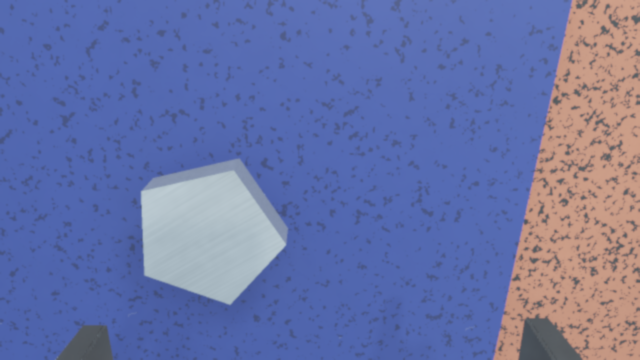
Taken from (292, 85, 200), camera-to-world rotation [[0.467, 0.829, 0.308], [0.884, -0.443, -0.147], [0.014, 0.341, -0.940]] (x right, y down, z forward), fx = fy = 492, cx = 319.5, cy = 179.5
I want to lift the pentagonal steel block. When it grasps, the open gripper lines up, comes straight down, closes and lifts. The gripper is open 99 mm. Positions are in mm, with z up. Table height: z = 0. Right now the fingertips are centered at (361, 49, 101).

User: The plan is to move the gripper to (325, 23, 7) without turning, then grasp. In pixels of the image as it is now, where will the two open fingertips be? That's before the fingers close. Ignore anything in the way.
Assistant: (95, 156) and (338, 153)

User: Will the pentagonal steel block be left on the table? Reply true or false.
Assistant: true
